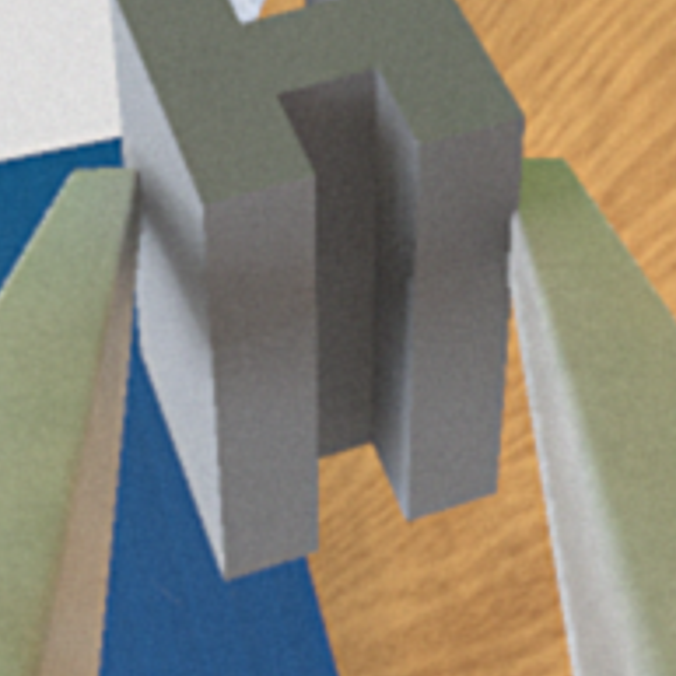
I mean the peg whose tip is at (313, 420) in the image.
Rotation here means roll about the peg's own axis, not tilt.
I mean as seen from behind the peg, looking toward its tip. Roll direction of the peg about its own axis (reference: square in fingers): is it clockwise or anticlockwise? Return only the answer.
Anticlockwise
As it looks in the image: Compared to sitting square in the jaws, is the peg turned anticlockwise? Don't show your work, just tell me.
Yes
